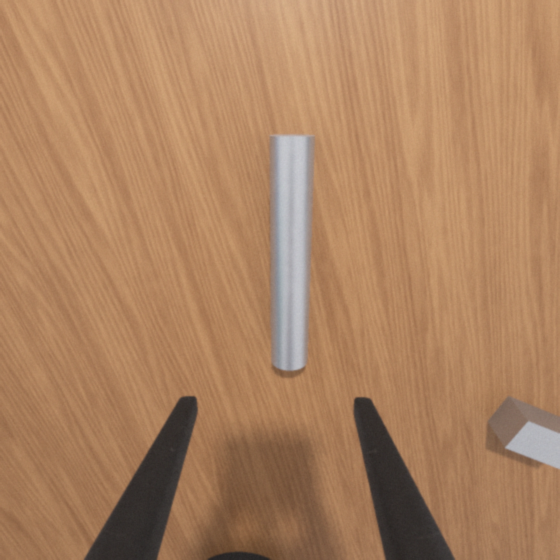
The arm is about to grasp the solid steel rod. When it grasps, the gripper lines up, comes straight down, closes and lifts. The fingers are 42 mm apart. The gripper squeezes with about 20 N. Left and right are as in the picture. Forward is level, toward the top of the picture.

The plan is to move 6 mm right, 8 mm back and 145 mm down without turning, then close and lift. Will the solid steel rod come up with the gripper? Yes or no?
Yes

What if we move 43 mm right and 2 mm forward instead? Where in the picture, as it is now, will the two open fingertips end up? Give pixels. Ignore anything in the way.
[359, 399] and [517, 400]

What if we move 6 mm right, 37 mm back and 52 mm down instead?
[244, 392] and [343, 393]

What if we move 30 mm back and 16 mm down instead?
[214, 444] and [339, 445]

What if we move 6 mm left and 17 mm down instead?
[188, 366] and [324, 367]
